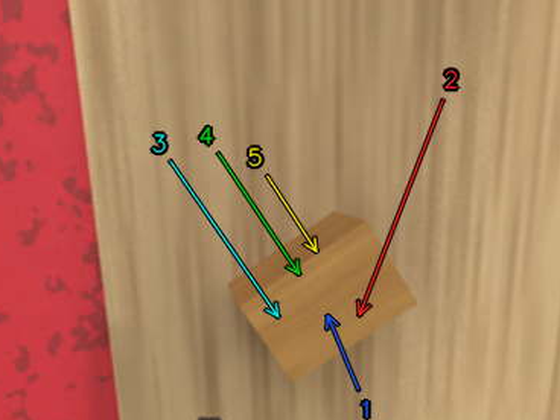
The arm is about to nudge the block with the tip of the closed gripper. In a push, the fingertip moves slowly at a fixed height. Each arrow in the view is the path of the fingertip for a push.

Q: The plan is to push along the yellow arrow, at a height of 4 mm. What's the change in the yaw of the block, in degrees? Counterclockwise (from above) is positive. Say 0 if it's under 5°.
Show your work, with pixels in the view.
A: The push goes from (267, 175) to (316, 251).
In the view, it goes mostly down.
The center of mass is at (314, 293). Projected to the push's height, it's at (306, 286).
The push's line passes right of the center of mass.
Pushing down, right of the center of mass, turns it clockwise.
Answer: -30
